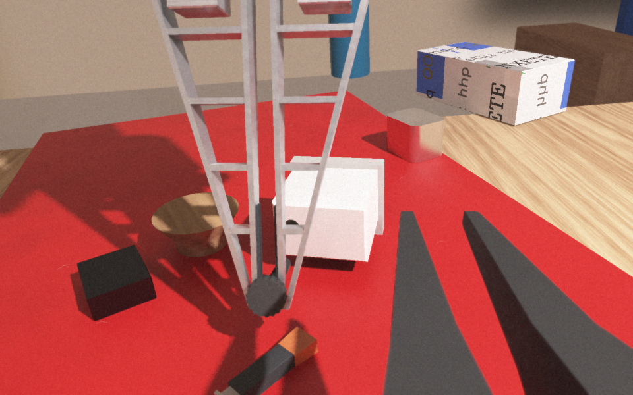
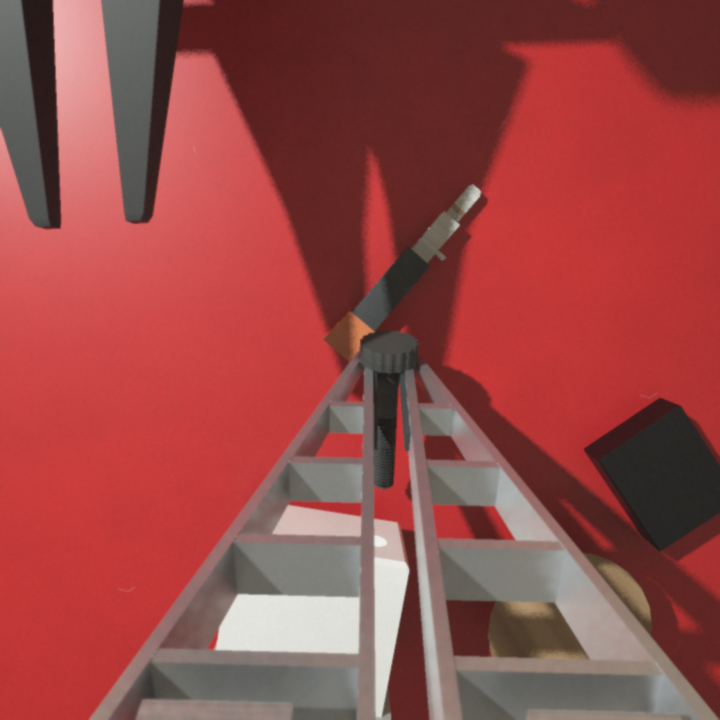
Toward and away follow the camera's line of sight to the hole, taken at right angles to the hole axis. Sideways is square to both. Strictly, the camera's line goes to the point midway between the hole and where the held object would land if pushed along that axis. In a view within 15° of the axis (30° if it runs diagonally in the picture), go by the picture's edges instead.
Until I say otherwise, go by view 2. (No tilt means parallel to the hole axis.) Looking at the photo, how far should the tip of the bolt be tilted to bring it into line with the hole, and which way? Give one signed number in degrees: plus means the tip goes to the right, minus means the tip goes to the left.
-6°
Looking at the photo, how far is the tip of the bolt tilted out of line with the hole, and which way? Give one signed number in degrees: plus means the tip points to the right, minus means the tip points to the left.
6°
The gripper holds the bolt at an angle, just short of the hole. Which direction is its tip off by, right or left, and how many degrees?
Right, 6 degrees
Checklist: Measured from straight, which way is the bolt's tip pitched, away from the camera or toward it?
The tip is pitched 20° away from the camera.
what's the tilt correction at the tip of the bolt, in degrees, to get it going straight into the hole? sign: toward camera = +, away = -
+20°
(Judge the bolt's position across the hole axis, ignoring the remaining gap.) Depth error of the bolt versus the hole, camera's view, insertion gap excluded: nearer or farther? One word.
farther
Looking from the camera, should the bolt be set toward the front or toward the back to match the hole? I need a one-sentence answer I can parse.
It should be set toward the front.
